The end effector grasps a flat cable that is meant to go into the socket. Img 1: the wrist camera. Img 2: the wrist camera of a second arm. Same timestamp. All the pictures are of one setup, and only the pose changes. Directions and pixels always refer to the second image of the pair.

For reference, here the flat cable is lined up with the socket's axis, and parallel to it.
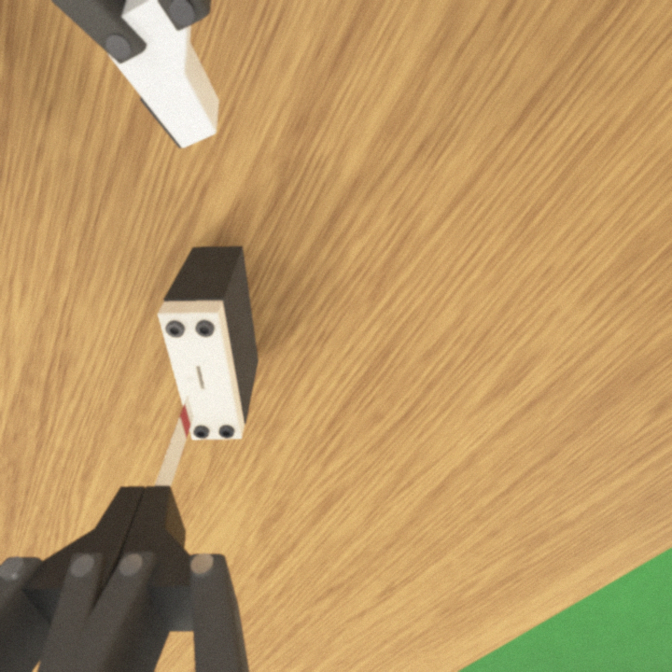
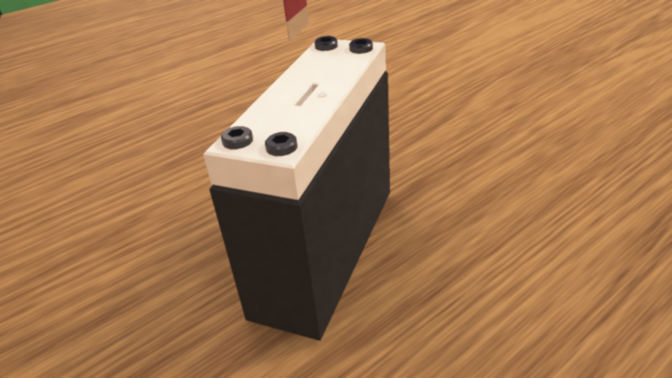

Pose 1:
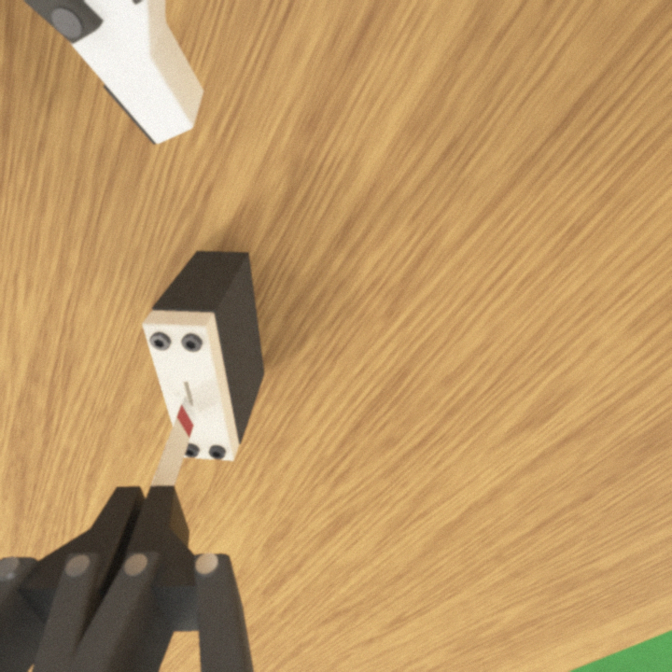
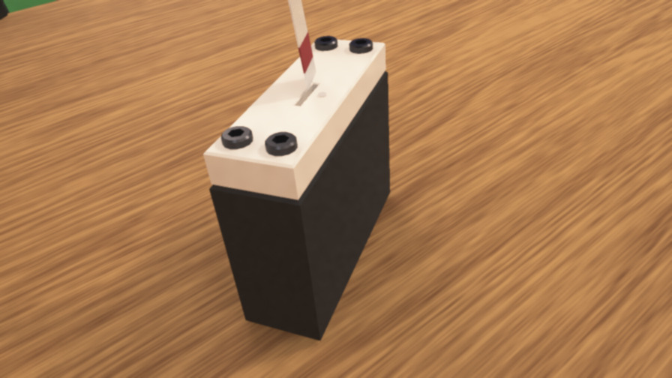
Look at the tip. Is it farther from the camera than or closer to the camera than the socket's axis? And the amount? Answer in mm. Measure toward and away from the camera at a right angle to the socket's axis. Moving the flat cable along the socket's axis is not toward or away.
farther, 4 mm
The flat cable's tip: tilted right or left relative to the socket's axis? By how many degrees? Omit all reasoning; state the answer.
right, 5 degrees

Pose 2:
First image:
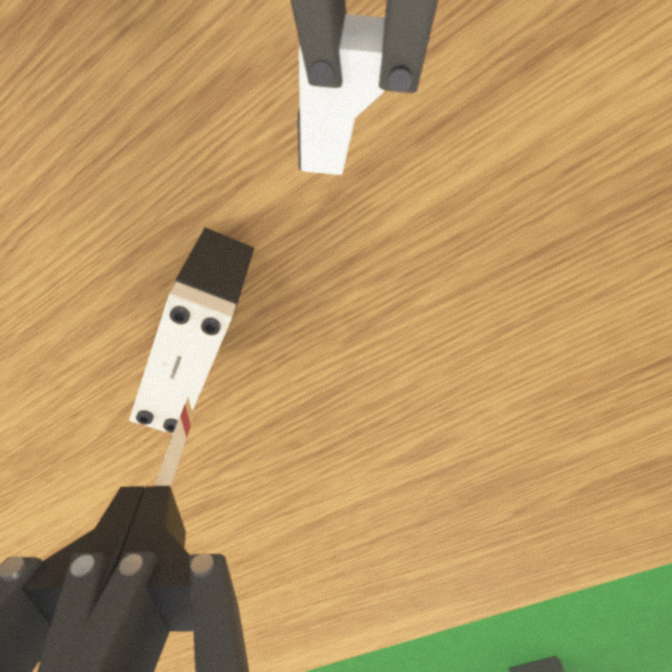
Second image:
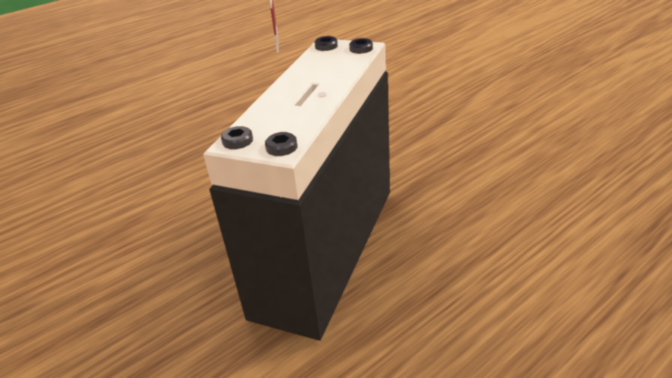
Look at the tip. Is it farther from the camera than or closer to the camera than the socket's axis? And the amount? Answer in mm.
farther, 10 mm
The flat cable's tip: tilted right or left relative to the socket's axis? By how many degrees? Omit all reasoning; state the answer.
0 degrees
